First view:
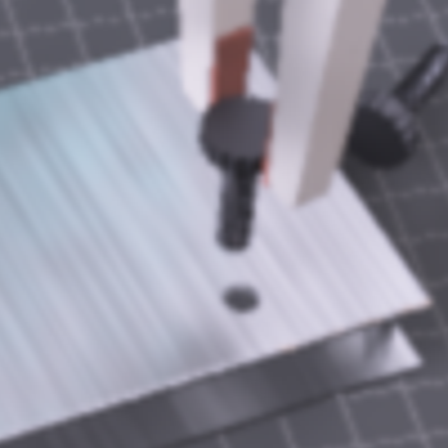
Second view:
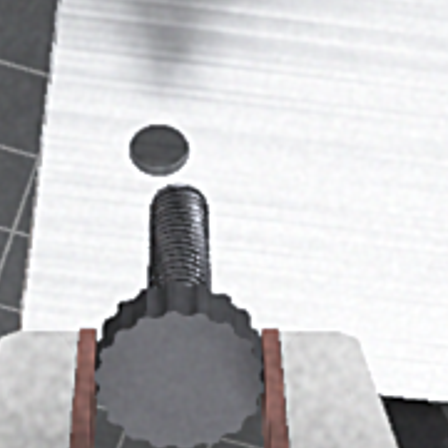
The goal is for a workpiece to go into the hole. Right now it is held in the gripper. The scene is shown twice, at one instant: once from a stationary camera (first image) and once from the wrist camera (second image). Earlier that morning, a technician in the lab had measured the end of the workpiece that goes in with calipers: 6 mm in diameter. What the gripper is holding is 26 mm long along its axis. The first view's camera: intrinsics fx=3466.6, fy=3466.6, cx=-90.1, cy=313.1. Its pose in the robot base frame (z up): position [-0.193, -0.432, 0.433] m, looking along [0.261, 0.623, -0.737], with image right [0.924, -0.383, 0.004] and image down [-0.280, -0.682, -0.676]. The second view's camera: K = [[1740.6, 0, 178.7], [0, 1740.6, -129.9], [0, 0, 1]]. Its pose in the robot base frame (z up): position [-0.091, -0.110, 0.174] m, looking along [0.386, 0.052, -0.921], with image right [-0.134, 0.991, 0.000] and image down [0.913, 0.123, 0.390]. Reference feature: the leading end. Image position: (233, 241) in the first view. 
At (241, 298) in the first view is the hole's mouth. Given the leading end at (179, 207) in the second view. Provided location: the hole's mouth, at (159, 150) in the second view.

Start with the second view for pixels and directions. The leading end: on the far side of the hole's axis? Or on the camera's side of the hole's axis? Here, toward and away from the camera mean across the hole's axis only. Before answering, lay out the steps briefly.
The second view: leading end at (179, 207), hole at (159, 150)
The first view: leading end at (233, 241), hole at (241, 298)
Let g be the gap along the axis, d the offset away from the second view's camera, and s the offset to the right in the second view
s ≈ 2.1 mm
In the second view it looks 5.4 mm out along the axis: 0.53 g + 0.85 d - 0.01 s = 5.4
In the first view it looks -2.3 mm across the axis (right is positive): 0.79 d - 0.61 s = -2.3
Solving: g = 12.3 mm, d = -1.3 mm
So: camera's side
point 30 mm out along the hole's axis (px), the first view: (255, 168)
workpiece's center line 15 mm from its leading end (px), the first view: (240, 175)
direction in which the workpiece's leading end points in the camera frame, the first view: [0.00, 0.68, 0.74]
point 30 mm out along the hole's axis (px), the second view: (155, 333)
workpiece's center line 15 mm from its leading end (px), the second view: (179, 302)
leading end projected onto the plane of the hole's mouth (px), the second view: (179, 140)
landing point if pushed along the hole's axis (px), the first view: (228, 293)

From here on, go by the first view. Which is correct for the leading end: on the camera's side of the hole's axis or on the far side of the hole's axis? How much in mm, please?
0.9 mm to the far side
